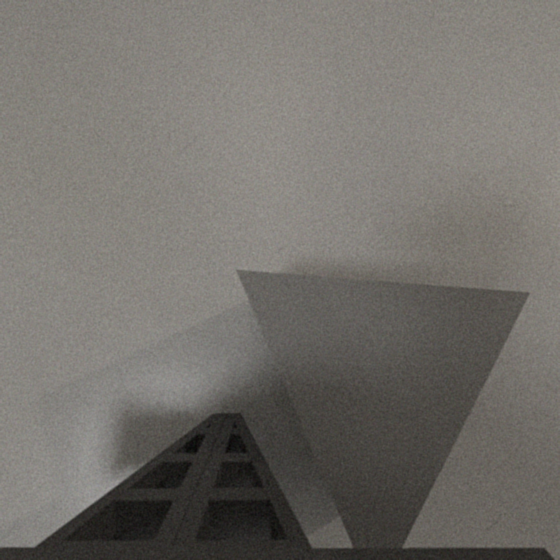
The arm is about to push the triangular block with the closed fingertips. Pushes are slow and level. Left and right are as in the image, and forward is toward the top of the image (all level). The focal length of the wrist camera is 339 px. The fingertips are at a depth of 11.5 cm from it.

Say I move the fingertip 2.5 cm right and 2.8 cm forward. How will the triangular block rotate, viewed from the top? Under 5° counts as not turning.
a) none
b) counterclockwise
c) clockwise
c
